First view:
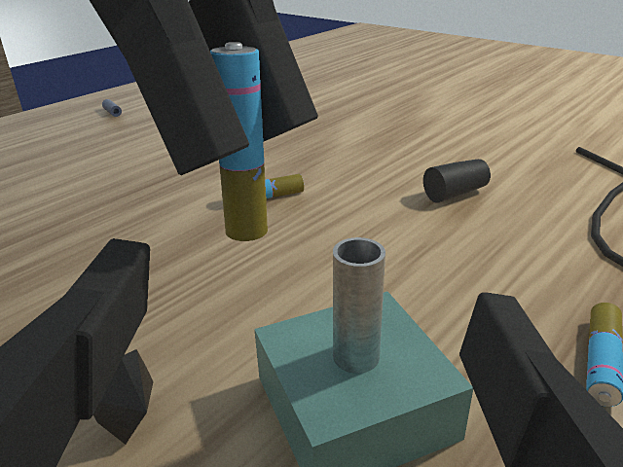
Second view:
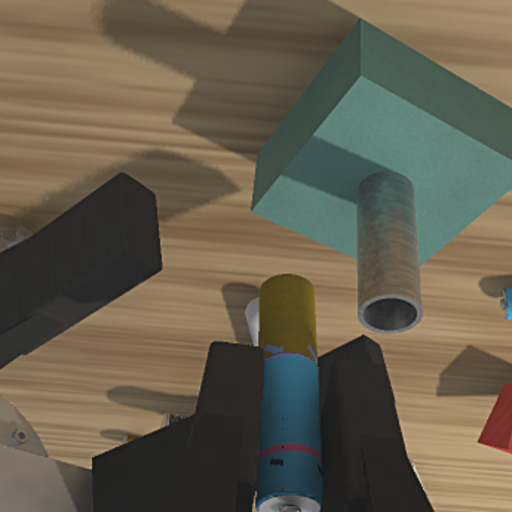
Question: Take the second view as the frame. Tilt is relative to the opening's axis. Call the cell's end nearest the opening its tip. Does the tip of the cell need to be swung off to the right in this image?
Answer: Yes.

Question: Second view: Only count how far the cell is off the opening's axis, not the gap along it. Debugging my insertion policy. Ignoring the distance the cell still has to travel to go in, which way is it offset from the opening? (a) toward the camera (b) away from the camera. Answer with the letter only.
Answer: a

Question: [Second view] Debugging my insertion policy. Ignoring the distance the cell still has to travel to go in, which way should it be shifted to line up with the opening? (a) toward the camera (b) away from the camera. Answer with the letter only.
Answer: b

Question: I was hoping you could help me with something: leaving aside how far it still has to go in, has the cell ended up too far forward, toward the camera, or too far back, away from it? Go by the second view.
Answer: forward

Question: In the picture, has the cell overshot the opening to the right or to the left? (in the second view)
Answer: It has overshot to the left.

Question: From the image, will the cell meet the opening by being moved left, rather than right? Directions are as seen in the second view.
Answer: No

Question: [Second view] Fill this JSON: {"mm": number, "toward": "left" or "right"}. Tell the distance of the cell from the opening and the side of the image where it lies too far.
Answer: {"mm": 20.9, "toward": "left"}
